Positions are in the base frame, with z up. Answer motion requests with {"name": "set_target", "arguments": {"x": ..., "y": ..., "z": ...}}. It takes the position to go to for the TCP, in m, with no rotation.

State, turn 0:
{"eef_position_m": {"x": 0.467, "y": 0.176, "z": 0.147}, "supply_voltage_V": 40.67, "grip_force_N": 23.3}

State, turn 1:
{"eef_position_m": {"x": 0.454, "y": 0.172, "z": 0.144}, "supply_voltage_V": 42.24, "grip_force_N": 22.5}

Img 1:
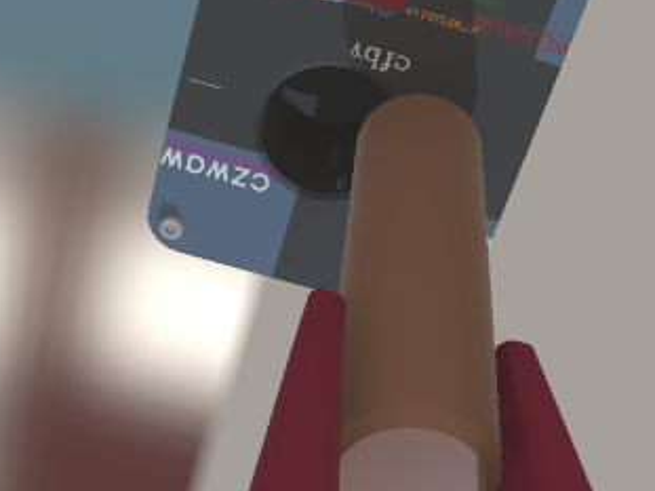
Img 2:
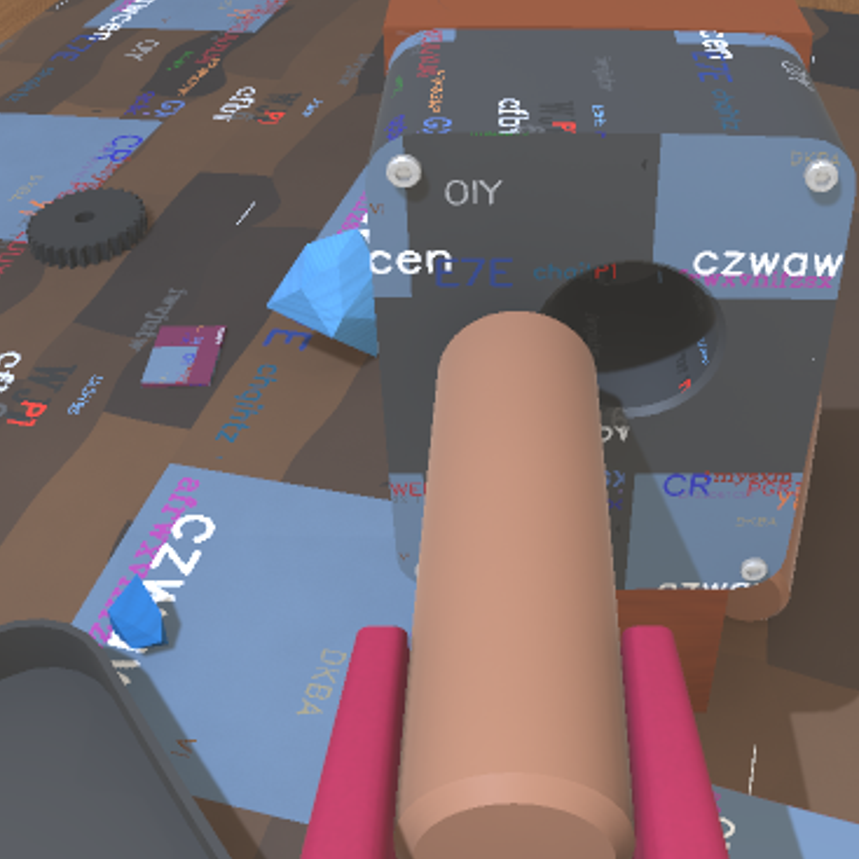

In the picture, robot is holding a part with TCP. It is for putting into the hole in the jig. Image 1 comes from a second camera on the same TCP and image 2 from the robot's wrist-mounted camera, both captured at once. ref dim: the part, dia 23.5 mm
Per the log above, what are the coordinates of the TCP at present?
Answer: {"x": 0.454, "y": 0.172, "z": 0.144}
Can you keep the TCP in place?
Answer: {"name": "set_target", "arguments": {"x": 0.454, "y": 0.172, "z": 0.144}}
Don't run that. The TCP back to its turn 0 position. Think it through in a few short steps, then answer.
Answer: Now at {"x": 0.454, "y": 0.172, "z": 0.144}
Move by {"x": 0.013, "y": 0.004, "z": 0.003}
x: 0.454 + 0.013 = 0.467
y: 0.172 + 0.004 = 0.176
z: 0.144 + 0.003 = 0.147
Answer: {"name": "set_target", "arguments": {"x": 0.467, "y": 0.176, "z": 0.147}}
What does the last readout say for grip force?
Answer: 22.5 N
